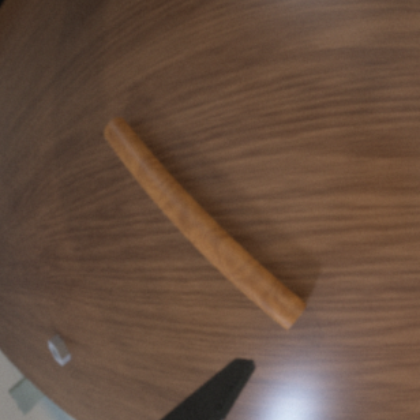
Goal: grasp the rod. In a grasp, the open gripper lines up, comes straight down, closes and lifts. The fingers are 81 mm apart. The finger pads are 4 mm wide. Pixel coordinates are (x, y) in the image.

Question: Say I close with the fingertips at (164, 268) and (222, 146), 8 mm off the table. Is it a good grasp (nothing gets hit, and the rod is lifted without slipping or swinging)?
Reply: Yes.
